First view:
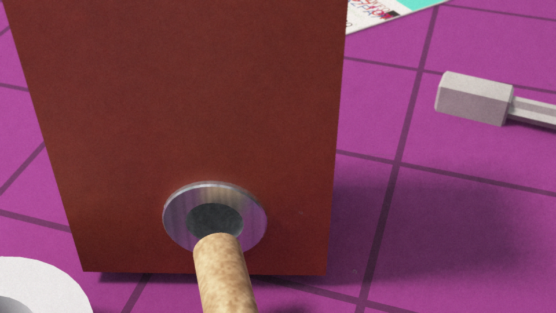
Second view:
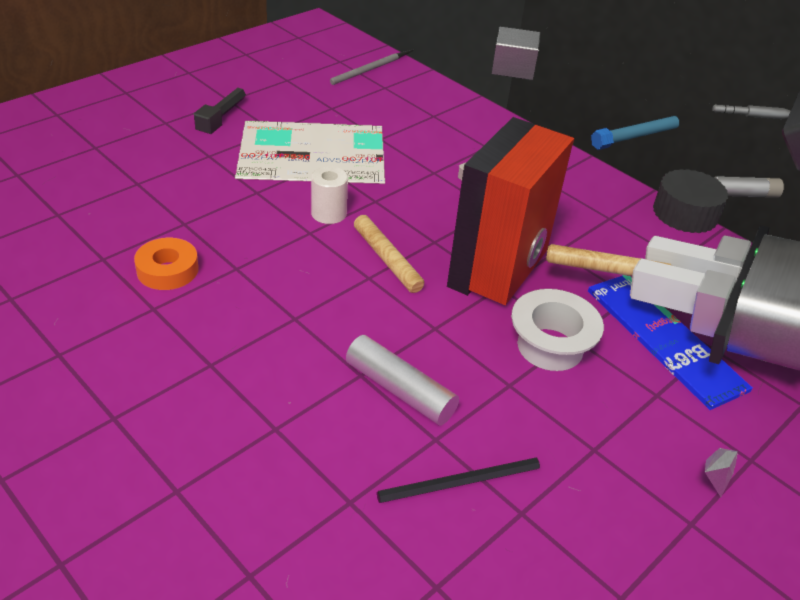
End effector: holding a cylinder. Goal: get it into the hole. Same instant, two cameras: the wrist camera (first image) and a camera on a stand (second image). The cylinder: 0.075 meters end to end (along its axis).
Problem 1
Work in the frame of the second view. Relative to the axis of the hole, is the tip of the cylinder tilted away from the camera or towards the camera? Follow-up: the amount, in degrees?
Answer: Towards, 8°
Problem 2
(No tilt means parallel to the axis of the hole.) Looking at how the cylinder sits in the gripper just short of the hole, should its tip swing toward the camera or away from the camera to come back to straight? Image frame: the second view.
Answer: Its tip should swing 8° away from the camera.
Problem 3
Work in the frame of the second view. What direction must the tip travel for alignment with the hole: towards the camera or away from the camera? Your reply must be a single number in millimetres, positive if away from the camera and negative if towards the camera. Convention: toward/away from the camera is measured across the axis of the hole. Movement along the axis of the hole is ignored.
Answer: -1.5
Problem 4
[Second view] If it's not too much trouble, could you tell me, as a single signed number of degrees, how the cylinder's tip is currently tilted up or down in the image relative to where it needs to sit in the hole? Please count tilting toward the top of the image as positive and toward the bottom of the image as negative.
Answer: -12°
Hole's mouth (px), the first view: (214, 223)
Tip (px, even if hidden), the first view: (216, 246)
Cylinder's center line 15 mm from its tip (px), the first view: (226, 292)
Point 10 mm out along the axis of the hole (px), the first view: (210, 254)
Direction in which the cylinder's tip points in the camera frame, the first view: [-0.23, -0.57, 0.79]
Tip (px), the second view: (547, 252)
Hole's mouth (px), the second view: (538, 248)
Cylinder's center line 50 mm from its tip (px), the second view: (629, 266)
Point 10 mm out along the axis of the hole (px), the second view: (552, 254)
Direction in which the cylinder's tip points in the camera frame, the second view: [-0.96, -0.18, 0.22]
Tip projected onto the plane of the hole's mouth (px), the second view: (538, 249)
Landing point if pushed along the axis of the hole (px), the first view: (218, 227)
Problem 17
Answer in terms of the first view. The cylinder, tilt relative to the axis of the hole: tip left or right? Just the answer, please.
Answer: Left
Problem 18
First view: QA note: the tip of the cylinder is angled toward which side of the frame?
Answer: Left
